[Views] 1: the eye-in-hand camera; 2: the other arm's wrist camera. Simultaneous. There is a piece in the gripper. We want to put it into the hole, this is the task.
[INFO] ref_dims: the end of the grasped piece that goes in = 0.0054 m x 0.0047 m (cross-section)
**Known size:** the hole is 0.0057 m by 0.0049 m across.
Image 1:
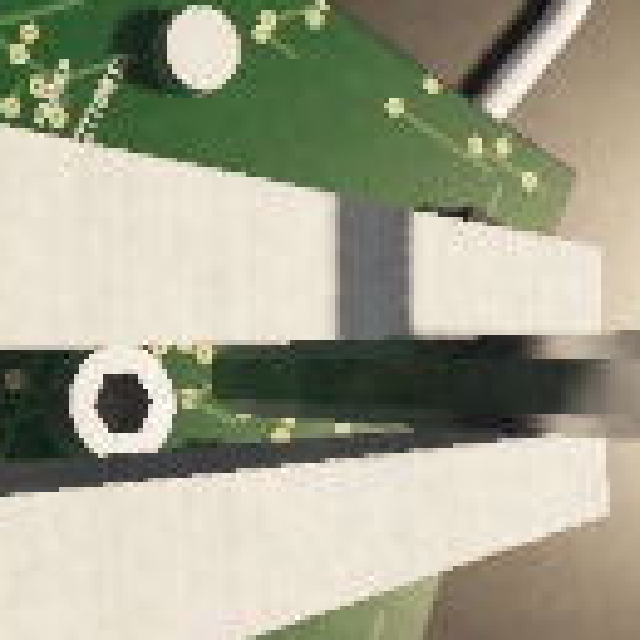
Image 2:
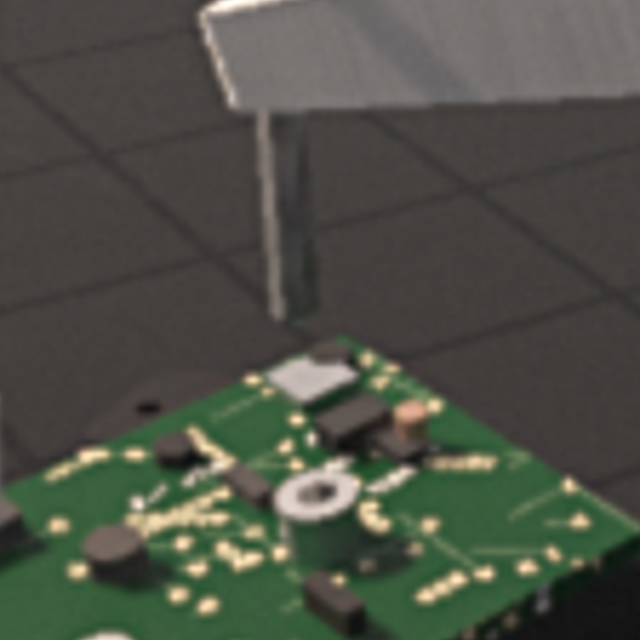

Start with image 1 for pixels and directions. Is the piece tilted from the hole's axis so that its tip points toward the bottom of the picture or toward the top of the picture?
Up
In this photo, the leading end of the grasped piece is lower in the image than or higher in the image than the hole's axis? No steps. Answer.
Higher
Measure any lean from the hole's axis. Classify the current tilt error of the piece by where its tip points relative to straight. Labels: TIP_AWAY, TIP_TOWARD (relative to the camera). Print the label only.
TIP_AWAY
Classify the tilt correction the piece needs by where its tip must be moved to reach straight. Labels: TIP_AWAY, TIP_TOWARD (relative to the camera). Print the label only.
TIP_TOWARD
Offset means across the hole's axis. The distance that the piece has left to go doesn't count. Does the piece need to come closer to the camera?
No.
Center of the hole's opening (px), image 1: (123, 403)
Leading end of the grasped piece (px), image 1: (239, 376)
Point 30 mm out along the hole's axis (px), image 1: (277, 381)
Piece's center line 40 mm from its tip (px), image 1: (540, 384)
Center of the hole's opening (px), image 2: (316, 493)
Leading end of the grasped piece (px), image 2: (295, 314)
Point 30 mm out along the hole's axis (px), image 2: (285, 282)
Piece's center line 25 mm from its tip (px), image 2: (281, 119)
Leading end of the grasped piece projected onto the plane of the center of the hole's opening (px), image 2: (323, 497)
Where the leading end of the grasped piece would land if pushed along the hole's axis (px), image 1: (109, 396)
